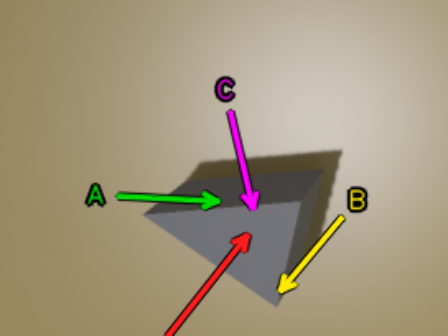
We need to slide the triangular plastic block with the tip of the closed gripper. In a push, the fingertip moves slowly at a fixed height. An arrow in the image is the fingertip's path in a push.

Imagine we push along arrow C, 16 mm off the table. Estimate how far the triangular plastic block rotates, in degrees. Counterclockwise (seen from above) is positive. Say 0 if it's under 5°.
0
